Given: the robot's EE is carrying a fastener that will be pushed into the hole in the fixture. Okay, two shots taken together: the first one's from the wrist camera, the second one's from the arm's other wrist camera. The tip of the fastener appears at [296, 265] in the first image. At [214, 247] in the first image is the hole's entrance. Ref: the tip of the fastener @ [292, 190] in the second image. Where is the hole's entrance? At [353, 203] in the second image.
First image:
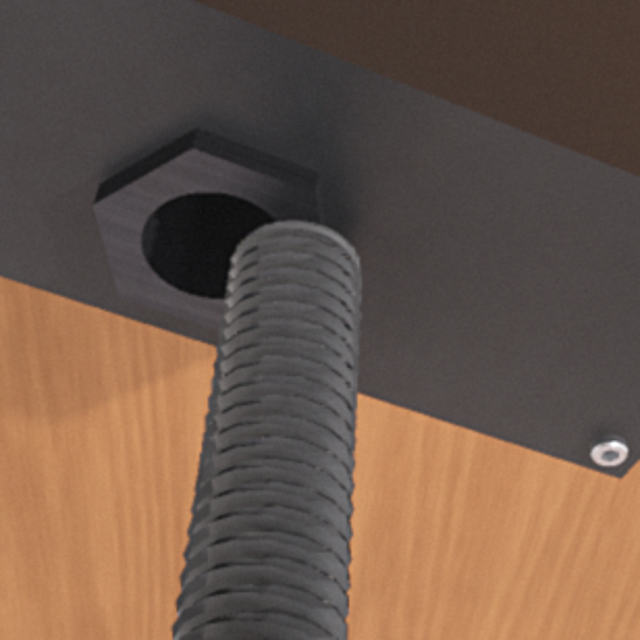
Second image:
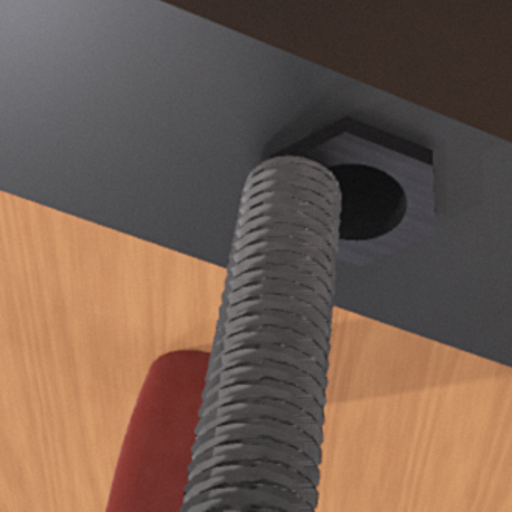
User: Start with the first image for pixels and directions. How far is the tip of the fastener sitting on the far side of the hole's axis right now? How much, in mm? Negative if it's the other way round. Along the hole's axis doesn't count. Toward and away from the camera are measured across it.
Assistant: 1.2
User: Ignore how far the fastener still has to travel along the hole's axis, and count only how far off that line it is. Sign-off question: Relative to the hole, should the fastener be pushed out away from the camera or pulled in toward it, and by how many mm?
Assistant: In toward the camera, 1.2 mm
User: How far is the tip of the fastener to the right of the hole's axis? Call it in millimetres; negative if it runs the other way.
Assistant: 10.1
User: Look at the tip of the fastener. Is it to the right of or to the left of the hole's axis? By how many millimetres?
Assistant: right, 10.1 mm
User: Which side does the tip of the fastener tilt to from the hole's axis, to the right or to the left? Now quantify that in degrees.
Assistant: 0.0°
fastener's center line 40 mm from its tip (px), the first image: [267, 567]
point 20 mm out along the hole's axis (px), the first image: [190, 378]
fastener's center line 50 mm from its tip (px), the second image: [252, 493]
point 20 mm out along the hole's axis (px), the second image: [347, 302]
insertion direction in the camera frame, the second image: [0.05, -0.57, 0.82]
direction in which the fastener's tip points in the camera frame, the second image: [0.05, -0.57, 0.82]
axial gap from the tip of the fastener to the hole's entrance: 0.2 mm
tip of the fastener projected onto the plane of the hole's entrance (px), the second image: [292, 189]
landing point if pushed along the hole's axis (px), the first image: [296, 264]
